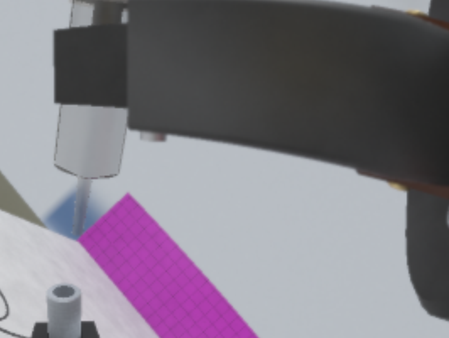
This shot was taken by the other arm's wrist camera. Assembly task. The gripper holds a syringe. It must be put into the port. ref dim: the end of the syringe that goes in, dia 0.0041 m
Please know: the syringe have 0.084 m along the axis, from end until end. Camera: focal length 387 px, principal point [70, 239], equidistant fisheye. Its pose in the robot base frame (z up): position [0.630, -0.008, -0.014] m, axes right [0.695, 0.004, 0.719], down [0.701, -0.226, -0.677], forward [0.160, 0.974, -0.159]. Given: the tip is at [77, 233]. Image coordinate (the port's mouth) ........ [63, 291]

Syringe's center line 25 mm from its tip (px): [88, 155]
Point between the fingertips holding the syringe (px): [88, 67]
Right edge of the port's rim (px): [75, 291]
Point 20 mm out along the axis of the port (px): [62, 235]
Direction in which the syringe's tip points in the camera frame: [-0.12, 0.87, 0.48]
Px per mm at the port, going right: 3.1
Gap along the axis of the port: 20.1 mm
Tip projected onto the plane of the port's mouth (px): [77, 289]
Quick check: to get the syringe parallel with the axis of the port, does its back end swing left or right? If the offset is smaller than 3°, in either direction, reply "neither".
Left
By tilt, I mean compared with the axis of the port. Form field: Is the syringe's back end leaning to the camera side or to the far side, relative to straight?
The back end leans 4.1° to the camera side.
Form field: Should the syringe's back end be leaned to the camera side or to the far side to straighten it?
The back end should be leaned 4.1° to the far side.
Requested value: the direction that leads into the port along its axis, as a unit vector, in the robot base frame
[0.71, 0.20, -0.67]
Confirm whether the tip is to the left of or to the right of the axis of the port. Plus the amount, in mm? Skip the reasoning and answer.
4.6 mm right
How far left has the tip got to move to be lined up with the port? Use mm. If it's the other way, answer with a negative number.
+4.6
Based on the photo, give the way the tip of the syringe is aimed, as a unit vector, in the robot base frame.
[0.61, 0.27, -0.75]
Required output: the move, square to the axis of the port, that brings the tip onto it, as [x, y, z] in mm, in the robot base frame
[-2.9, -1.4, -3.5]
